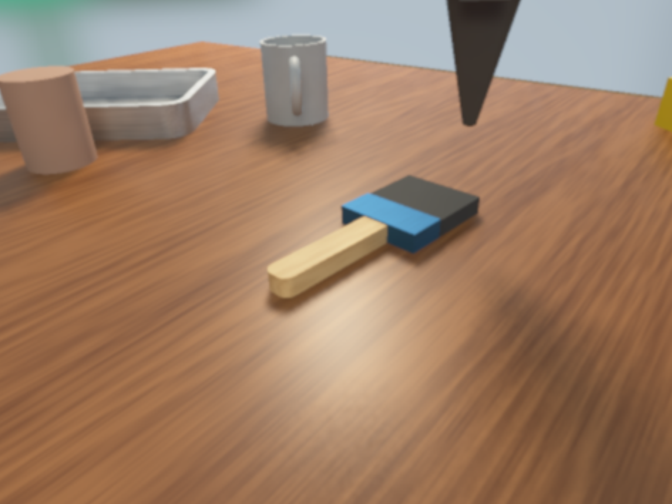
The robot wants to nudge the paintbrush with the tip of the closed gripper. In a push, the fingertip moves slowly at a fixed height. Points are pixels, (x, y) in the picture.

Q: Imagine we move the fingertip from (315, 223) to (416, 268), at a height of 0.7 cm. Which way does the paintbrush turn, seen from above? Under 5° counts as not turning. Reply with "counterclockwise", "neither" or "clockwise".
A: counterclockwise

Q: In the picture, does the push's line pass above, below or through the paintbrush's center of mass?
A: Below it
